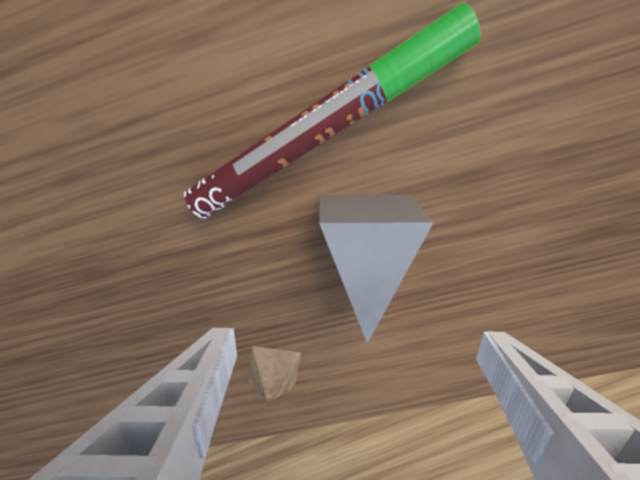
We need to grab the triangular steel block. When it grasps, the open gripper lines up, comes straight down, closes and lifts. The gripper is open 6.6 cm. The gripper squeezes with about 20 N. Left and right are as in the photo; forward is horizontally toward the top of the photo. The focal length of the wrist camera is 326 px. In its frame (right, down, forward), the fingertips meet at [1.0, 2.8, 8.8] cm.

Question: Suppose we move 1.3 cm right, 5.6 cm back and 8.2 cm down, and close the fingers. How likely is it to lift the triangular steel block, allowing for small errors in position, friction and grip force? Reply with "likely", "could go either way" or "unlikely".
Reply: could go either way
